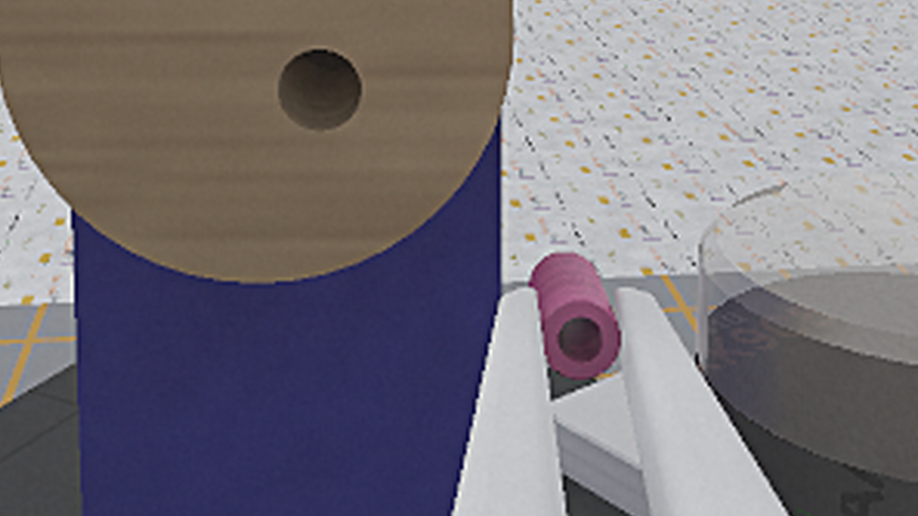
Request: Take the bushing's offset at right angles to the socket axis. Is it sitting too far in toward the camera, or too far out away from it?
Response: Too far out away from it

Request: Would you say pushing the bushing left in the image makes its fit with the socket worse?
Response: No

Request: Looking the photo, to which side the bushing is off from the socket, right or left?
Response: Right

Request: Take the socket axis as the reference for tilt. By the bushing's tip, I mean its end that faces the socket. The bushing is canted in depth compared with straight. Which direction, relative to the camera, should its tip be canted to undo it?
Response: Toward the camera

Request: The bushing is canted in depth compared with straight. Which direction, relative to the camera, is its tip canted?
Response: Away from the camera
